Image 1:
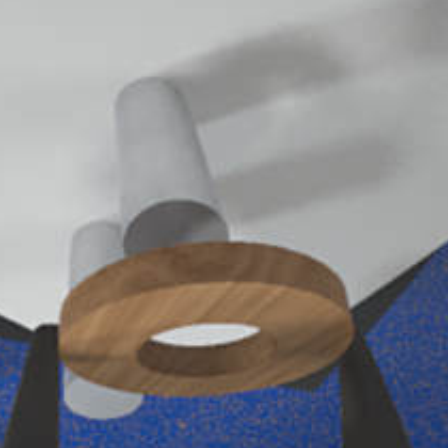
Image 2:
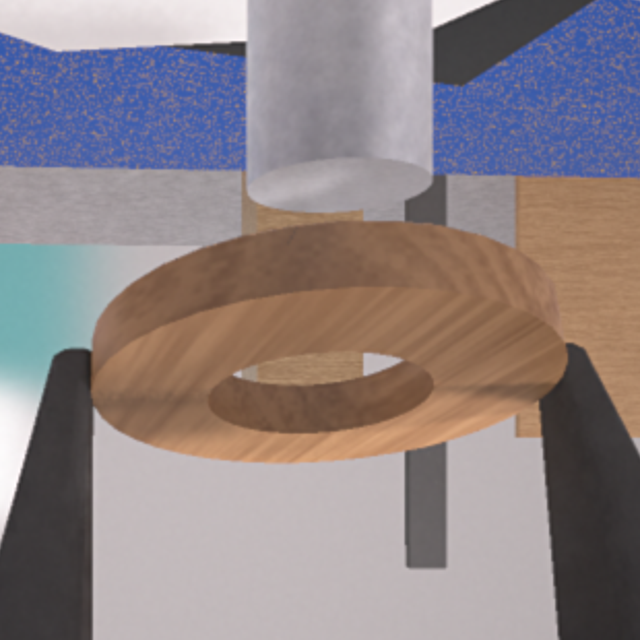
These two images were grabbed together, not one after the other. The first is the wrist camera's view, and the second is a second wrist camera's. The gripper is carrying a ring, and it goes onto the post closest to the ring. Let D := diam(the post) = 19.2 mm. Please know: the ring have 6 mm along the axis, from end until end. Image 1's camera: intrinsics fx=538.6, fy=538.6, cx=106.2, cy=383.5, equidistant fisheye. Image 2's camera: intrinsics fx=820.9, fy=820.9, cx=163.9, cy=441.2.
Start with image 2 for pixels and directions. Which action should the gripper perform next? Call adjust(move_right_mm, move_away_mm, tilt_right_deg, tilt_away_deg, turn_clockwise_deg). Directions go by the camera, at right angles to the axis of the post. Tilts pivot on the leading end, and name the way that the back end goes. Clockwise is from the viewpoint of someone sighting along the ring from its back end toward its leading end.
adjust(2.4, 2.5, -4, 18, 0)

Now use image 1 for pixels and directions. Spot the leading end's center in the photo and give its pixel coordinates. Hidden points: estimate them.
[204, 318]

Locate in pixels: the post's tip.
[176, 243]

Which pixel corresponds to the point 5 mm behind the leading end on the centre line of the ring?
[206, 347]

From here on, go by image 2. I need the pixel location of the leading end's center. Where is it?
[314, 344]

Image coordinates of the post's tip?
[337, 188]

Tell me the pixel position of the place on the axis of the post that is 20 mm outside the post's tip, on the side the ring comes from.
[338, 376]

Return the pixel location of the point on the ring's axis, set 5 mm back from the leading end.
[317, 389]

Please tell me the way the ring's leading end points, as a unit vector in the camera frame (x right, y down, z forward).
[-0.01, -0.95, 0.31]

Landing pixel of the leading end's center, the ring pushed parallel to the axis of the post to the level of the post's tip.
[314, 182]

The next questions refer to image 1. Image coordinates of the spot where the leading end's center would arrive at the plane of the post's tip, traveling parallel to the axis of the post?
[191, 252]
